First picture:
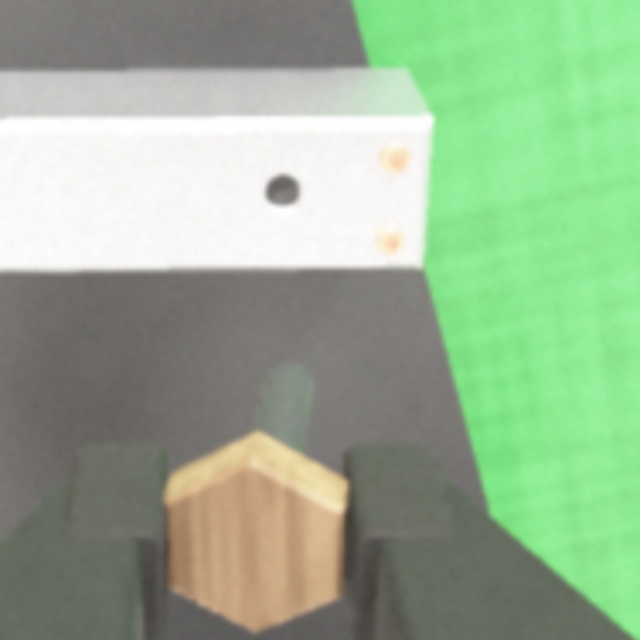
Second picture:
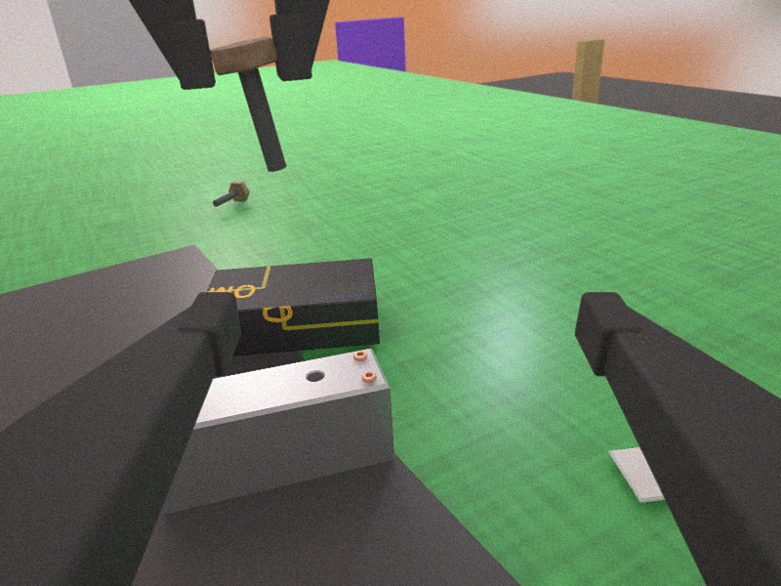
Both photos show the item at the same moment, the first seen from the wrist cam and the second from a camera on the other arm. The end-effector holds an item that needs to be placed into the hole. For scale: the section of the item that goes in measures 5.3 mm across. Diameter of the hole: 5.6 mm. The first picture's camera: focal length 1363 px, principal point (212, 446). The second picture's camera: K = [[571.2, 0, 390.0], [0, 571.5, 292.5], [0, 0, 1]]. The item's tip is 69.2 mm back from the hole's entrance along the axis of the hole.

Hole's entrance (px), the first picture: (282, 192)
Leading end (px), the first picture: (288, 385)
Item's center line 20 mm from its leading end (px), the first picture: (268, 480)
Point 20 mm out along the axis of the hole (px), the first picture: (289, 239)
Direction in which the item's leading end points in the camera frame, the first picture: [0.14, -0.48, 0.87]
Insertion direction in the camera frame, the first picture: [0.00, -0.49, 0.87]
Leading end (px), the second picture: (277, 168)
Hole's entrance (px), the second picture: (315, 375)
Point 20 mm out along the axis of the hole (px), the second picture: (308, 323)
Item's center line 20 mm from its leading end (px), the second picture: (255, 94)
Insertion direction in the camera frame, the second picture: [0.05, 0.88, 0.47]
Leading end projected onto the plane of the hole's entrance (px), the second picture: (306, 374)
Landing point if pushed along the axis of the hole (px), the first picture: (266, 180)
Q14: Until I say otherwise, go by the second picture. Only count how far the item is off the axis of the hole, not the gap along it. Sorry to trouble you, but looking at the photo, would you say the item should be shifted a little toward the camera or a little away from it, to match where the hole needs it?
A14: toward
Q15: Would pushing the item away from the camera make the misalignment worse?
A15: Yes
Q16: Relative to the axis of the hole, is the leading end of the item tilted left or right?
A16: Right
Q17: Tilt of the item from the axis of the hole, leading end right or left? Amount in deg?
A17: Right, 8 degrees
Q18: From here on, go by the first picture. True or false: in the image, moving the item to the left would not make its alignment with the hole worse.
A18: False
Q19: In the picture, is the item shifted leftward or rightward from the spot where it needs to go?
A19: It's shifted leftward.
